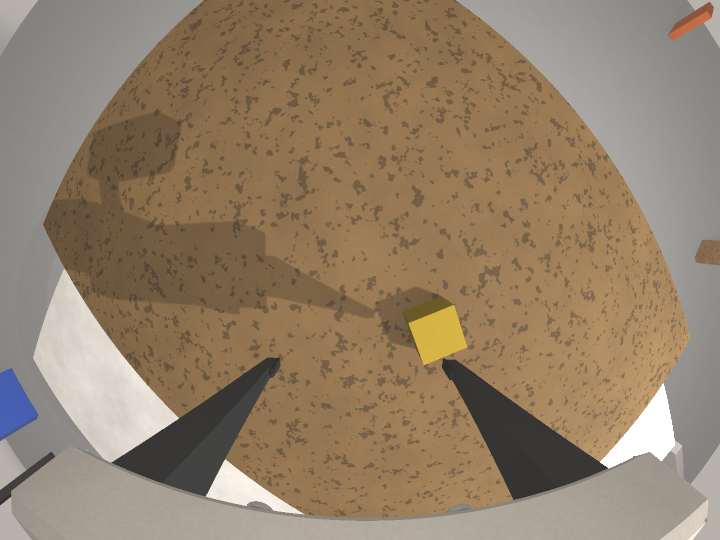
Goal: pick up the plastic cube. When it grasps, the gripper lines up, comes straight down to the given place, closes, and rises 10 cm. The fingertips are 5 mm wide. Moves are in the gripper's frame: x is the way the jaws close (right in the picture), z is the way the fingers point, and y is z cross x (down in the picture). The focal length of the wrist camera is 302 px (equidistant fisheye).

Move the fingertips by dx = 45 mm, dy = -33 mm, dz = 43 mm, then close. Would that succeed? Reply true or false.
false

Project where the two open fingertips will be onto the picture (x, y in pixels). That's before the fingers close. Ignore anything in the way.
(369, 286) and (494, 286)

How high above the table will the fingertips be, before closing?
15 mm

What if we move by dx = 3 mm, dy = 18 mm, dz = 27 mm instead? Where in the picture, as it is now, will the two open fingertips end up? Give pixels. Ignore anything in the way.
(298, 371) and (433, 372)

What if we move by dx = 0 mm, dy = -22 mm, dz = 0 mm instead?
(278, 319) and (445, 321)

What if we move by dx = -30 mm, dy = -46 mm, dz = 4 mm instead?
(224, 270) and (385, 272)

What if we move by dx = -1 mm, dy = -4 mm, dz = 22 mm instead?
(288, 341) and (431, 343)
